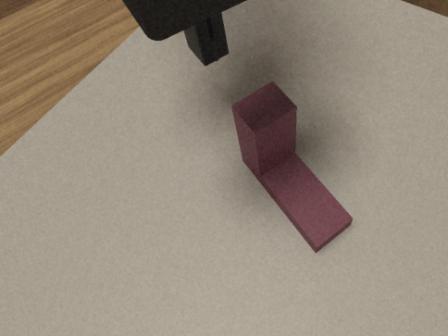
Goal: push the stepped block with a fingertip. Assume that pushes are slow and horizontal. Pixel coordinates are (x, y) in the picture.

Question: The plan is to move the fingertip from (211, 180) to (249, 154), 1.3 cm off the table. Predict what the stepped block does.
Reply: It slides, and turns clockwise by about 15° (seen from above).
